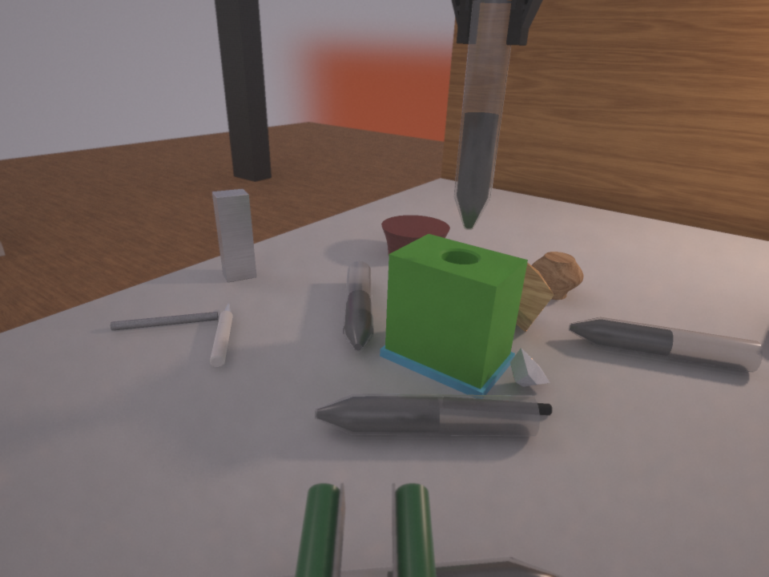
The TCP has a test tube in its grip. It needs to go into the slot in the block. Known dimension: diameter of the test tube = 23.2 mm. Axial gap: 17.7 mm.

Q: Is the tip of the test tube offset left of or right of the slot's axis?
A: right
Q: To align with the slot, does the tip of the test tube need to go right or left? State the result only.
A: left
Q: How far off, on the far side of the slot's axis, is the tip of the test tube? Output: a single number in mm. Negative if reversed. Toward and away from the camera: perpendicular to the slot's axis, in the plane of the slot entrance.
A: +5.3
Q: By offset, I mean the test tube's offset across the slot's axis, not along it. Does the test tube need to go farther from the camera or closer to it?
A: Closer to the camera, by 5.3 mm.
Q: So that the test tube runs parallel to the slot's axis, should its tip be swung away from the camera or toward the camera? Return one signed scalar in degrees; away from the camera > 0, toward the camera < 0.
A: -0.9
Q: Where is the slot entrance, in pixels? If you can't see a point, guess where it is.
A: x=459, y=256
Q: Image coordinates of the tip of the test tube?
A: x=468, y=228
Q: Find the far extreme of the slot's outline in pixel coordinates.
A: x=460, y=249
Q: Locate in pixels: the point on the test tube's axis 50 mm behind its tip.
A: x=477, y=150
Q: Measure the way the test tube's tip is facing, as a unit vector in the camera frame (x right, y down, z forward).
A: [-0.03, 0.89, 0.46]
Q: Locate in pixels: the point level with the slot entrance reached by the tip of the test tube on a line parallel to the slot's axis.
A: x=465, y=253
